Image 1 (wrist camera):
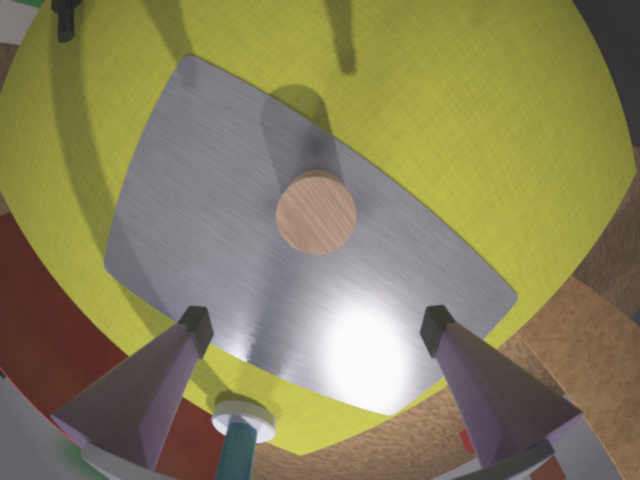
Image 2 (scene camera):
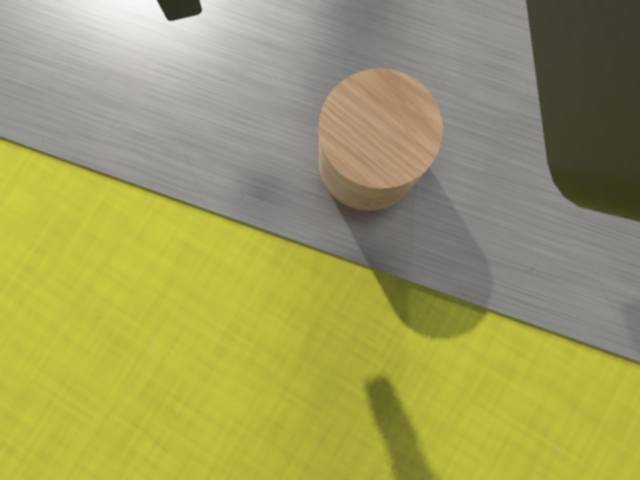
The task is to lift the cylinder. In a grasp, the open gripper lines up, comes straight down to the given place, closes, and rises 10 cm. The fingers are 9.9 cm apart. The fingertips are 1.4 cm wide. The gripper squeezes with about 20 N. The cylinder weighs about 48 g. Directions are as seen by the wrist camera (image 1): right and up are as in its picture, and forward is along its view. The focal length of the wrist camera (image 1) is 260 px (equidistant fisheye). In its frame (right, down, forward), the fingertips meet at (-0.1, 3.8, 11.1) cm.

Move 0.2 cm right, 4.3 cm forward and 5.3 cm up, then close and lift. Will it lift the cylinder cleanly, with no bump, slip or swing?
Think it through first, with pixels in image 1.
Open fingertips: (239, 215) and (400, 215)
Their height above the table: 4.3 cm
Way in: clear.
The fingers overlap it by 0.4 cm from their tips.
Width at the pads: 4.6 cm
Once gripped, the pads press on it head-on.
Weight: about 48 g
Center of mass: (316, 208), 0.0 cm horizontally from the middle of where it's gripped
The pads can hold that.
Answer: Yes.

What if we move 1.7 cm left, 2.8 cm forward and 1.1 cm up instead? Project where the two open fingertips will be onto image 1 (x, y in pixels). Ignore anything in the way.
(203, 286) and (376, 288)

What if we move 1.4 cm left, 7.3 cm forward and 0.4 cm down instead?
(232, 295) and (366, 296)
